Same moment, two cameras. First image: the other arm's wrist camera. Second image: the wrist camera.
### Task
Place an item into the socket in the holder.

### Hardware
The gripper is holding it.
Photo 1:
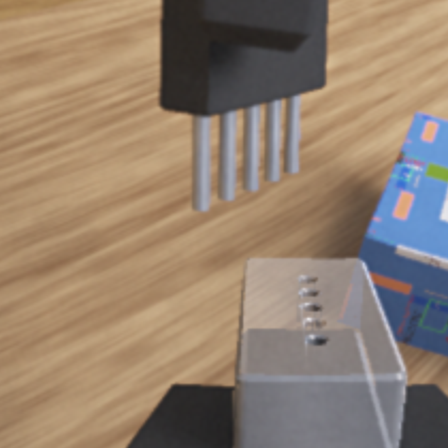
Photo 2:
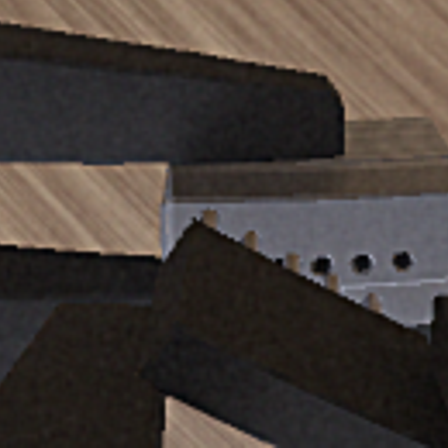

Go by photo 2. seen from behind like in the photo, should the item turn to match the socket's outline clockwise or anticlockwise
anticlockwise
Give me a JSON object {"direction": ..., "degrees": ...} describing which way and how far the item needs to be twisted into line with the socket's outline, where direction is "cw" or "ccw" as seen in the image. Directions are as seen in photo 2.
{"direction": "ccw", "degrees": 31}
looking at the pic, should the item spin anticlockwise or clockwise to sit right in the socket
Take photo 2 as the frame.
anticlockwise
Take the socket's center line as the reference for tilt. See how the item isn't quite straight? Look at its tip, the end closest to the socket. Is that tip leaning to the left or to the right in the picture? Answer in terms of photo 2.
Right
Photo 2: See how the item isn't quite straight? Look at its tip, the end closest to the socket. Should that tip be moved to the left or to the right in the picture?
Left
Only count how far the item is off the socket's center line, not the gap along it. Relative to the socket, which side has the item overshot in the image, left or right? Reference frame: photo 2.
Left
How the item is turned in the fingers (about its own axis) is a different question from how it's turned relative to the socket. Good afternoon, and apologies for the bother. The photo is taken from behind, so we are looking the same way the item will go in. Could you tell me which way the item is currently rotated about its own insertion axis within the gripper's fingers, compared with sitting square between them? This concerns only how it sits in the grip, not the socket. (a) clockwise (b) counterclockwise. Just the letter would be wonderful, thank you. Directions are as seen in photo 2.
a
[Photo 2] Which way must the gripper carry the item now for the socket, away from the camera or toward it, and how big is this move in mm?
Away from the camera, 6.4 mm.
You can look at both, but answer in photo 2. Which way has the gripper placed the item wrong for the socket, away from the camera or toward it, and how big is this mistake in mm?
Toward the camera, 6.4 mm.
